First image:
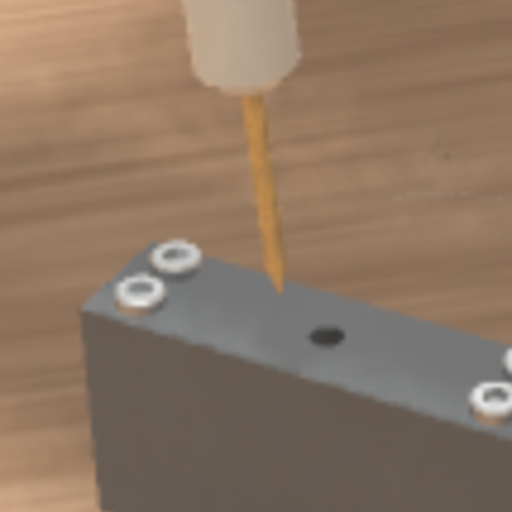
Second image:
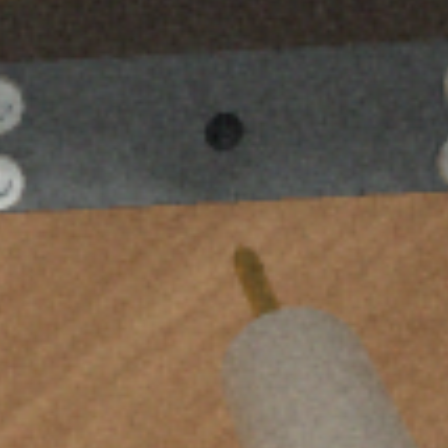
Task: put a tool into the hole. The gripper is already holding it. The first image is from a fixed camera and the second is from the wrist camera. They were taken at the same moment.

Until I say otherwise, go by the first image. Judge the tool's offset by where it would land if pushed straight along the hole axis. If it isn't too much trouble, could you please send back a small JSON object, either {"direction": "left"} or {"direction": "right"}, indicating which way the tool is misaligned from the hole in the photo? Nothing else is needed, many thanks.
{"direction": "left"}
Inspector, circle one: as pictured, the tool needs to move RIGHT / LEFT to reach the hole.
Right
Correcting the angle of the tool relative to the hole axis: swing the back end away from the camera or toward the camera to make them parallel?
Toward
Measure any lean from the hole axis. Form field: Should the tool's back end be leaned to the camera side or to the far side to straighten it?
The back end should be leaned 2.5° to the camera side.
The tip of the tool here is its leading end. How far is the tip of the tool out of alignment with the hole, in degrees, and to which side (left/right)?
3.7 degrees, right
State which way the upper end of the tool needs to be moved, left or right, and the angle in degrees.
Right, 3.7 degrees
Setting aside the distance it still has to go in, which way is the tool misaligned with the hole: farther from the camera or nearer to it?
Nearer
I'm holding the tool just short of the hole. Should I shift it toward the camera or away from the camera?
I should shift it away from the camera.
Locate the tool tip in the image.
x=280, y=294
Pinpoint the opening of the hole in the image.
x=326, y=336
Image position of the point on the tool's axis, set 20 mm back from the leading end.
x=255, y=124
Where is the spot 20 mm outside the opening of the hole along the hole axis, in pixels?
x=317, y=176
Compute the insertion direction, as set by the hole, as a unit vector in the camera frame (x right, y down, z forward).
[0.05, 0.84, 0.53]
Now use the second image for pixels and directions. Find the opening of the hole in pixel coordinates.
x=224, y=132
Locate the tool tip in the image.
x=239, y=246
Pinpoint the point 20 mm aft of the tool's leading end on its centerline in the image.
x=277, y=336
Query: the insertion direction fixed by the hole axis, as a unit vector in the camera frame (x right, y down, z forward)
[0.00, -0.37, 0.93]
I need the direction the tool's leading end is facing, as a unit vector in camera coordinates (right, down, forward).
[0.08, -0.37, 0.93]
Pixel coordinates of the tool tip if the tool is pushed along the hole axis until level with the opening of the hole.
x=215, y=210
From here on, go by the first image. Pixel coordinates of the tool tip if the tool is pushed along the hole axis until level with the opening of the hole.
x=285, y=372
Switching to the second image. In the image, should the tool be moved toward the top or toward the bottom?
Top
